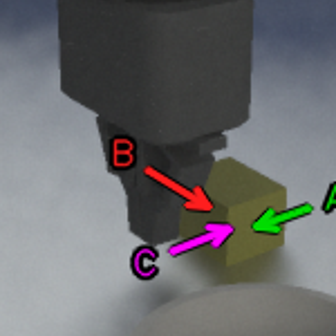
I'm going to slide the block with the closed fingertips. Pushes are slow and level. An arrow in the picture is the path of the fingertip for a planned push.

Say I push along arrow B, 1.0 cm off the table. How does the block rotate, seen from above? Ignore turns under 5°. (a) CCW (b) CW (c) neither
c
